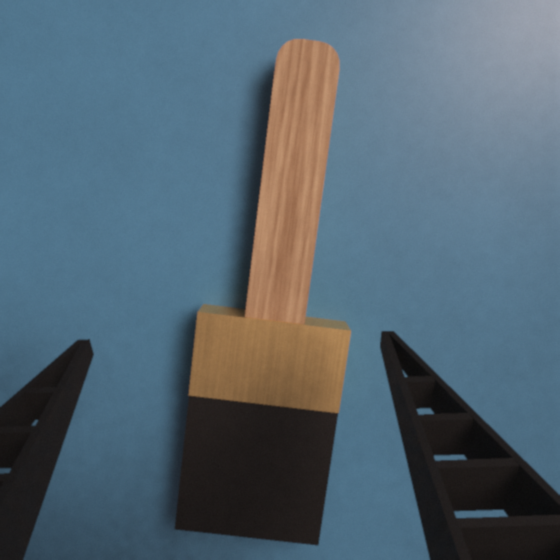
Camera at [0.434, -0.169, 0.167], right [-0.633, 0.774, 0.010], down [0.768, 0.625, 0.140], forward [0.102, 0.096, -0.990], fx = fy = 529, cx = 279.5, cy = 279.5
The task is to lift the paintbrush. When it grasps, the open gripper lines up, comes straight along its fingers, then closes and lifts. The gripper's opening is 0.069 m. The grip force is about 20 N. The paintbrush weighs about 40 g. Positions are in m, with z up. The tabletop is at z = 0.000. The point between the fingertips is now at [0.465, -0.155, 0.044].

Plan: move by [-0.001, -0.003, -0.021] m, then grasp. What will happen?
The fingers miss it, and close on air.
